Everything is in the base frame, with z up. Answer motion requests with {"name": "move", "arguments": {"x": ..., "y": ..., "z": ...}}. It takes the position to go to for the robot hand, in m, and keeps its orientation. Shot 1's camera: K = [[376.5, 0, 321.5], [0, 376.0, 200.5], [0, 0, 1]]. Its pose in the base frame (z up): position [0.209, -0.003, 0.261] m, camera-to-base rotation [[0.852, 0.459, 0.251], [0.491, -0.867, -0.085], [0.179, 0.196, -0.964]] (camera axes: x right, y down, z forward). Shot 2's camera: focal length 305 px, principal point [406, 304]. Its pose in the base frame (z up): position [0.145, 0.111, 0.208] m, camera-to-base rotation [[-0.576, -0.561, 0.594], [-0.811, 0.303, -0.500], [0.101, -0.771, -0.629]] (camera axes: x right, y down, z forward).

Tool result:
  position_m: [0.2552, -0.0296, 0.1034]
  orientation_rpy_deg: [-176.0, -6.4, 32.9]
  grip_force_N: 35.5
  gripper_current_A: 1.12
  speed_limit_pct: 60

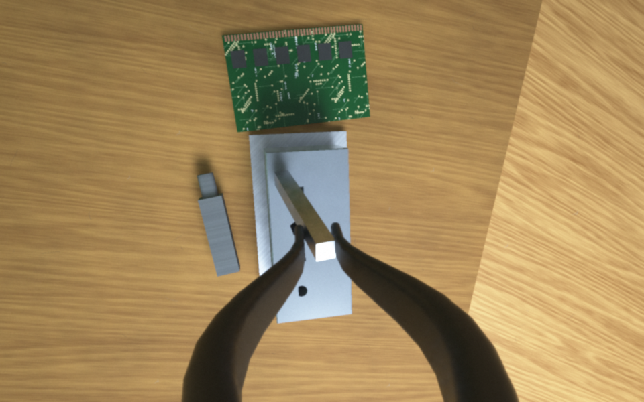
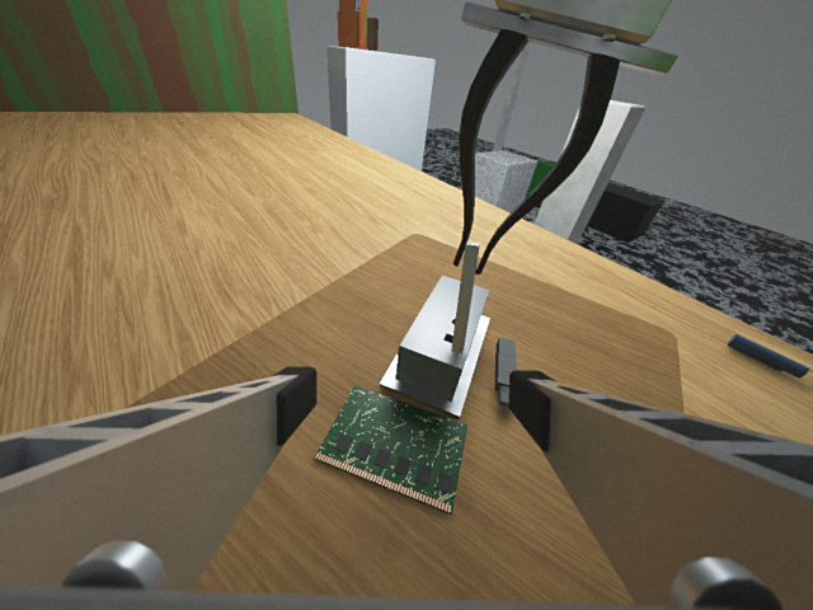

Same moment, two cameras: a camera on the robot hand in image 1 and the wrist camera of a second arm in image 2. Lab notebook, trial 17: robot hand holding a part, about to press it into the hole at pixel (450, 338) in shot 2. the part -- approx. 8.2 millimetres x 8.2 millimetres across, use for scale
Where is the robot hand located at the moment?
[0.2552, -0.0296, 0.1034]
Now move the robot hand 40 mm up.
{"name": "move", "arguments": {"x": 0.2552, "y": -0.0296, "z": 0.1434}}
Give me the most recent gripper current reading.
1.12 A
